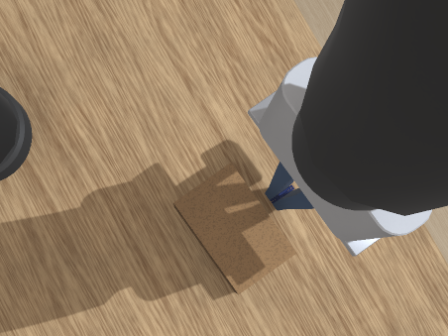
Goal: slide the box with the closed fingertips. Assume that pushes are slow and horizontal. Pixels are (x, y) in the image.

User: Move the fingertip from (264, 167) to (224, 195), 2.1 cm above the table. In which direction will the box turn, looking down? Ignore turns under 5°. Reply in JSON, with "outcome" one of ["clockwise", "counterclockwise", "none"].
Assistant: {"outcome": "counterclockwise"}
